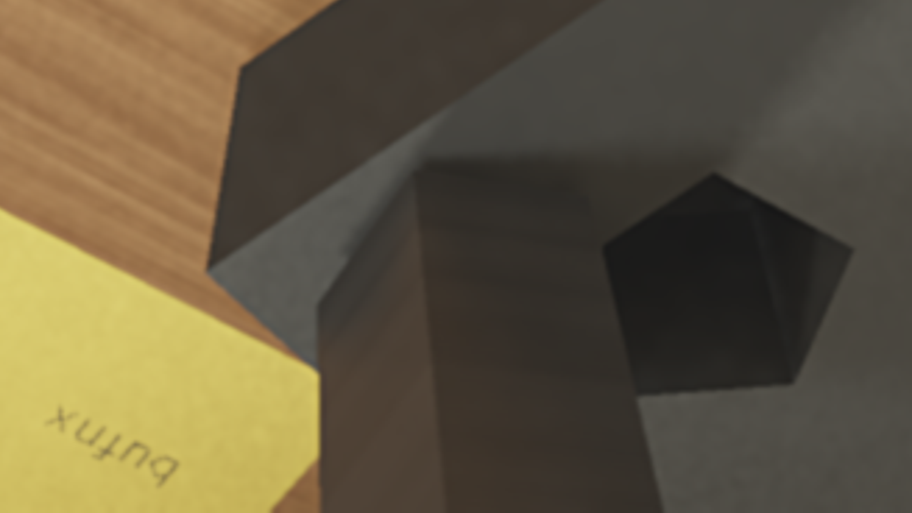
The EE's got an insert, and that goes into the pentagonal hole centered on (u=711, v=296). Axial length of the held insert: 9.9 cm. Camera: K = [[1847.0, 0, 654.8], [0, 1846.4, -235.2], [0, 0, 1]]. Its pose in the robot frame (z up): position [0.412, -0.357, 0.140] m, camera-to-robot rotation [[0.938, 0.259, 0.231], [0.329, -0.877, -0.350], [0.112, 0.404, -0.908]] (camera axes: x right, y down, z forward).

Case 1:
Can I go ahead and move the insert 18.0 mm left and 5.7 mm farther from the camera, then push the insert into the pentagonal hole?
Not yet. That move goes the wrong way. Tilt the insert's rear end 4 degrees left, pivoting on its tip. Roll it 19 degrees clockwise, as seen from its rear end. Shift the insert 18.0 mm right and 5.7 mm farther from the camera. Then guide it straight in.
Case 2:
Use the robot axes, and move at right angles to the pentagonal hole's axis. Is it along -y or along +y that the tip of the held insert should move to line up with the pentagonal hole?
+y
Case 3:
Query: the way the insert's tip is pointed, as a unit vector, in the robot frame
[-0.05, -0.05, -1.00]
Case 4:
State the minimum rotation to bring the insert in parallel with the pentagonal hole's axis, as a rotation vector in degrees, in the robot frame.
[3, -3, 0]
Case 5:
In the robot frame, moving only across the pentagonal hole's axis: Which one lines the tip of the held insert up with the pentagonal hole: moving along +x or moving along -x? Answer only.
+x
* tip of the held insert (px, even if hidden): [469, 278]
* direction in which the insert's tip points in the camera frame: [-0.17, -0.37, 0.91]
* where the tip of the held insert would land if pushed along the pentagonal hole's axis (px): [468, 271]
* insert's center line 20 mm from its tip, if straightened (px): [475, 480]
